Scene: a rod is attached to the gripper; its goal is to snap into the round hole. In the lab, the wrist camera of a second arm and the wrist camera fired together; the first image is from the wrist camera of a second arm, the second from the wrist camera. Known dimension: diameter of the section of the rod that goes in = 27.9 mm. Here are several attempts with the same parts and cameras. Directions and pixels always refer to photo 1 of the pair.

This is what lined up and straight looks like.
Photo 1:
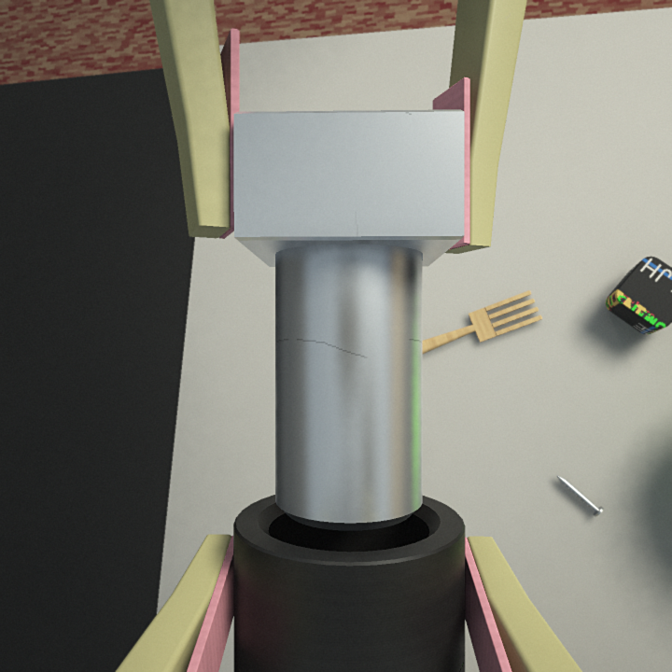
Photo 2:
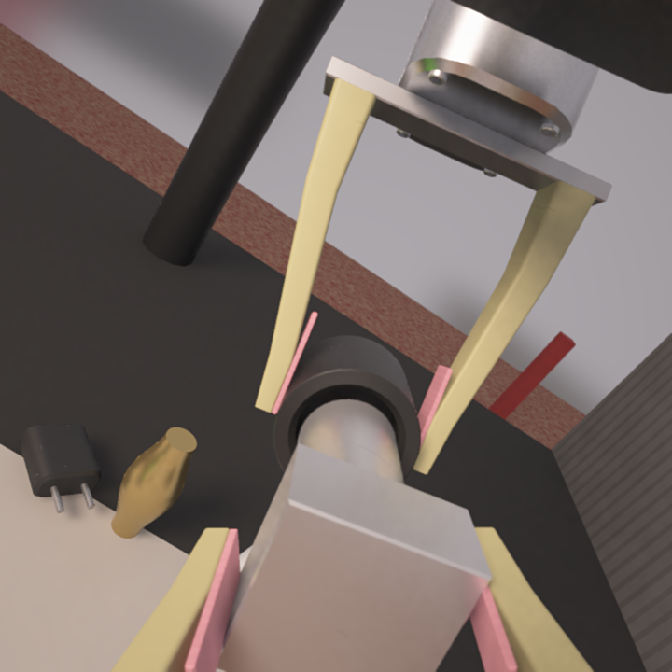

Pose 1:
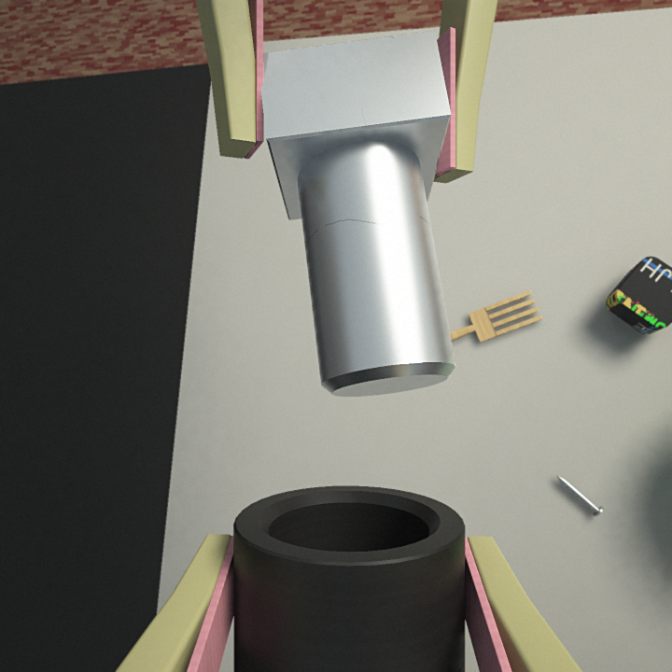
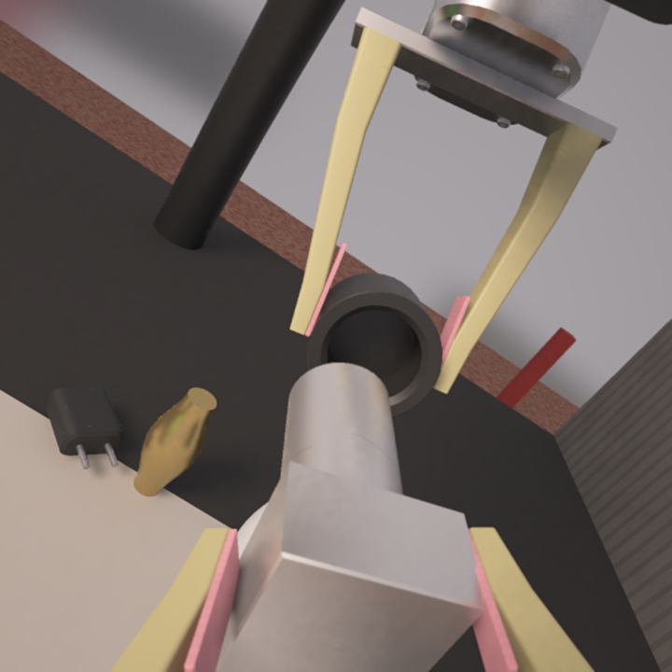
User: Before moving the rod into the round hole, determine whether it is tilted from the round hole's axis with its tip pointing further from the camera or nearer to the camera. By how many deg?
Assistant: 13° nearer
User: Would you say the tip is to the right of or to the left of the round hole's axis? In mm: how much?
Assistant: 8.0 mm right
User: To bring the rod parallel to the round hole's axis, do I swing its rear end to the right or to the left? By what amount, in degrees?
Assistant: 8° right

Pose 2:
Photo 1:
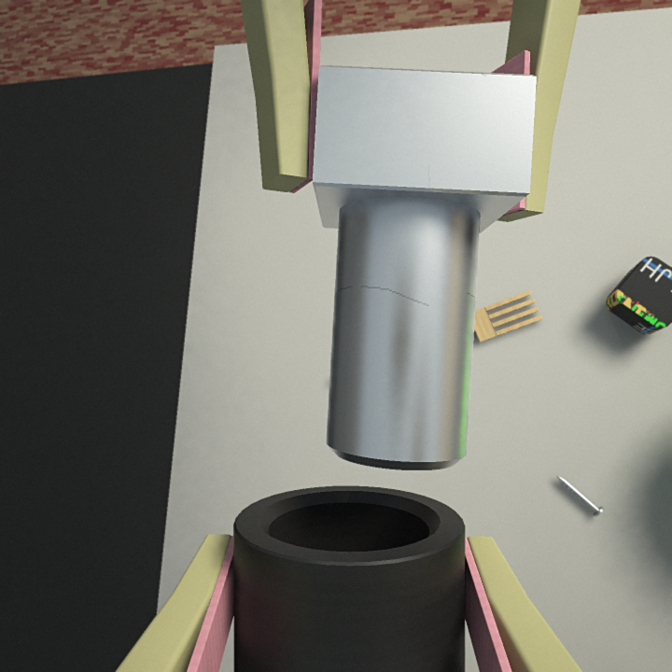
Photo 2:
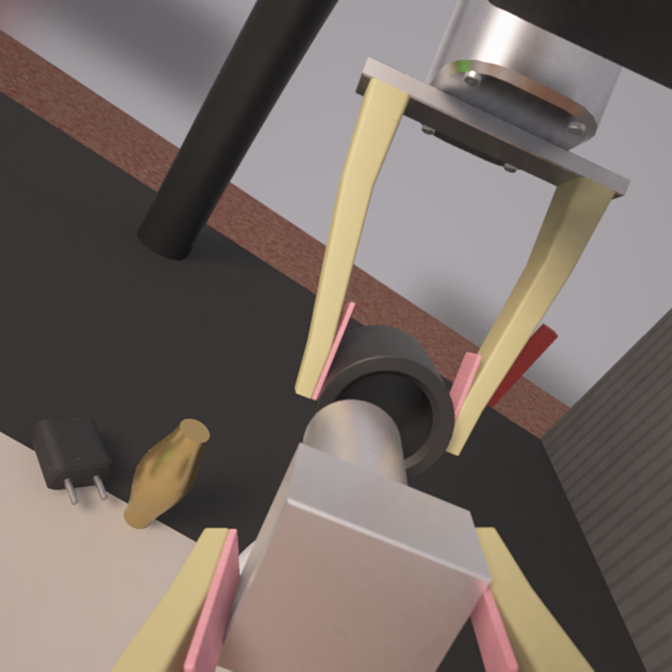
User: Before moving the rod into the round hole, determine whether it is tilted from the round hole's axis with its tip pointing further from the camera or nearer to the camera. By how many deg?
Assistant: 1° nearer
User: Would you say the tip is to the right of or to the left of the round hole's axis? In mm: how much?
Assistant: 9.0 mm right
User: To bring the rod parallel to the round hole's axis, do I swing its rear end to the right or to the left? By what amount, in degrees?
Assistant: 3° left

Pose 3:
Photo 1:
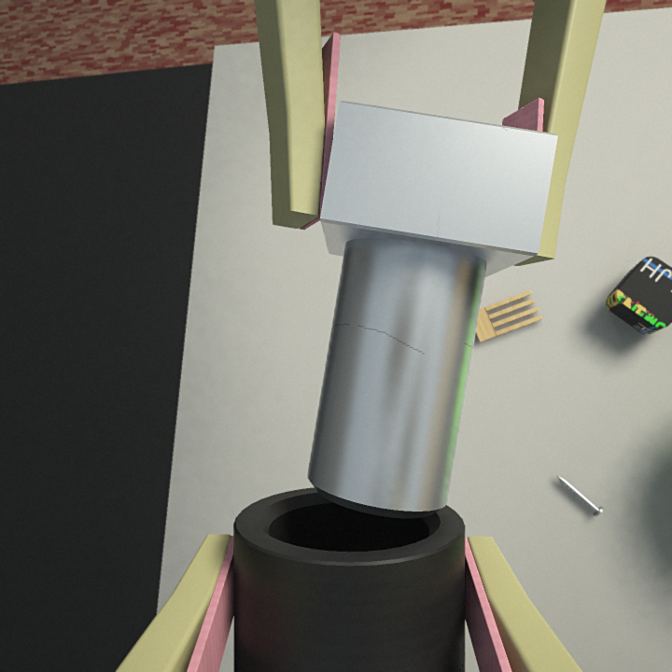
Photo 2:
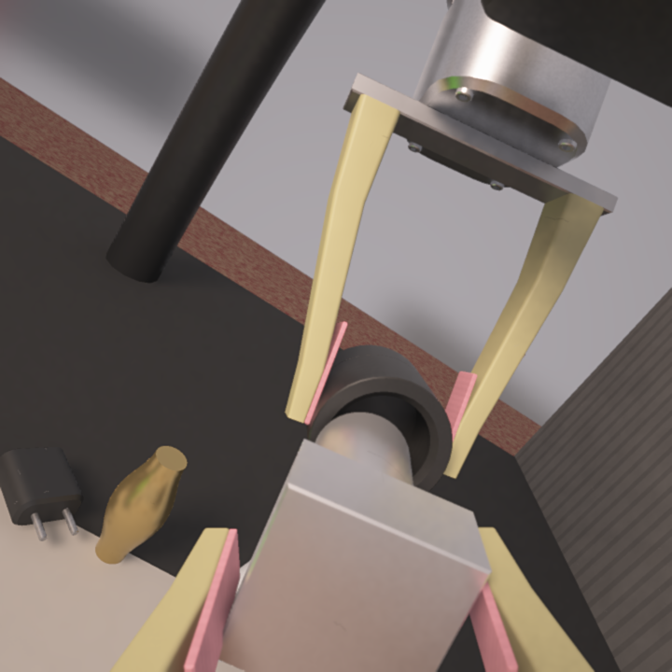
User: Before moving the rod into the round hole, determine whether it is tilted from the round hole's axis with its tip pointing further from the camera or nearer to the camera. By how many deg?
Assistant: 1° nearer
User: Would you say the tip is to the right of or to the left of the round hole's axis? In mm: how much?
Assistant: 5.1 mm right
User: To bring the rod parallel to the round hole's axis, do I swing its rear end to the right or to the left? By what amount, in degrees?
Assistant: 9° left

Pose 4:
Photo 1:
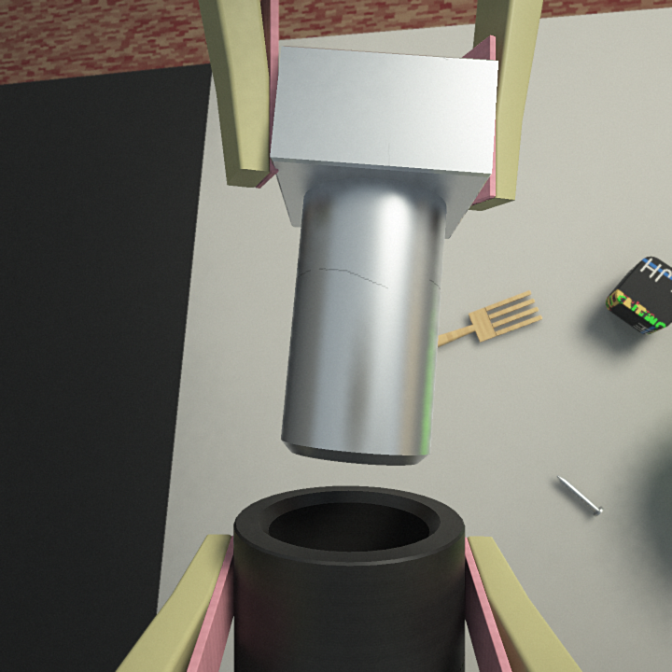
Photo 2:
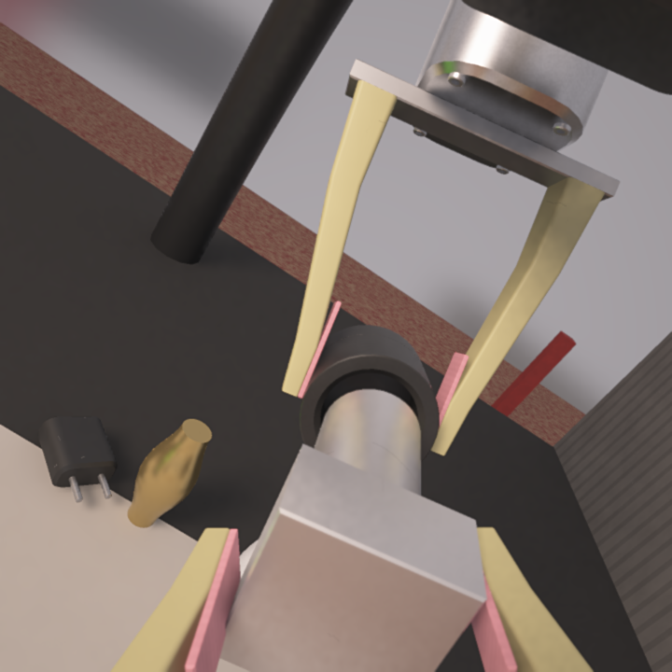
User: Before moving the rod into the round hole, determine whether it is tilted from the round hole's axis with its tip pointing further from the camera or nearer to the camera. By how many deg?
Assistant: 7° nearer
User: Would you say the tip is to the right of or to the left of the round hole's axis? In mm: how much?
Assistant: 1.0 mm right
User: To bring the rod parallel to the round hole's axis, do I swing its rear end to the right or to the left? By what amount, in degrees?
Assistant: 5° left
